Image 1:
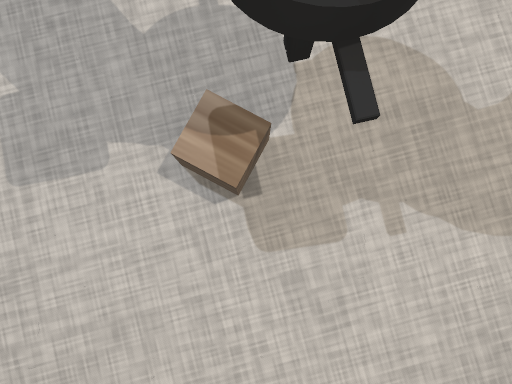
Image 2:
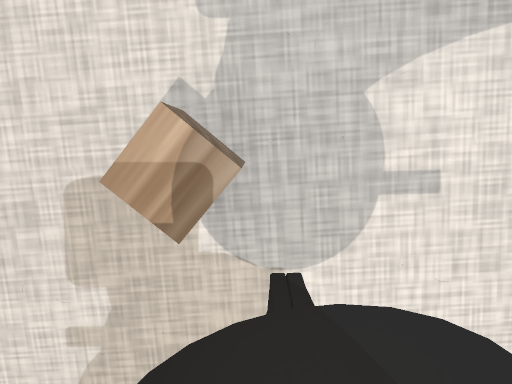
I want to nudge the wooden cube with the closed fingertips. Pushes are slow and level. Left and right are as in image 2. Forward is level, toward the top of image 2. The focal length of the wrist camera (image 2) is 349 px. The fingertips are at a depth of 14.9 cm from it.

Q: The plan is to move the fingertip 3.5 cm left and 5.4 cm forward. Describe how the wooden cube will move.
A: It slides, and turns counterclockwise by about 30° (seen from above).

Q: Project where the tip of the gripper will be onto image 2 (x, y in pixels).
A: (202, 159)

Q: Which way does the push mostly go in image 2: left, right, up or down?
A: up

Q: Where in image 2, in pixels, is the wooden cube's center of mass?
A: (181, 170)

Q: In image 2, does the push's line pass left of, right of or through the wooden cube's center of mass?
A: Right of it
